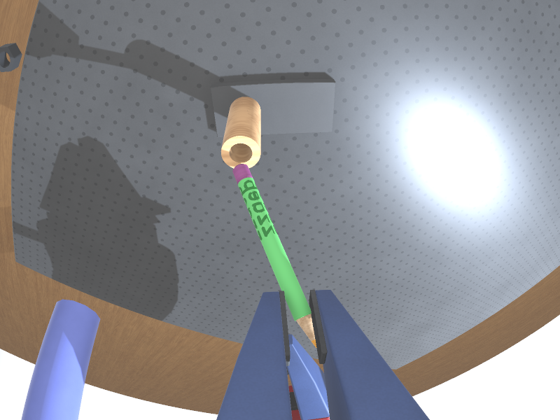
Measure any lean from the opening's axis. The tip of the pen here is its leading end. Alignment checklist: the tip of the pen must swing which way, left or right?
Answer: right
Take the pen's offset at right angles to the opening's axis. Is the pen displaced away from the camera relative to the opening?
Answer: Yes
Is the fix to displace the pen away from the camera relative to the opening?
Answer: No
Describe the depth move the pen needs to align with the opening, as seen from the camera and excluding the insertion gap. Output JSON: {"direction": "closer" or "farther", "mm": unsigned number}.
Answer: {"direction": "closer", "mm": 6}
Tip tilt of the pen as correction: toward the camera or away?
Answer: As correction, the tip should be tilted 20° away from the camera.
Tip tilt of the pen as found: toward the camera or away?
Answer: As found, the tip is tilted 20° toward the camera.
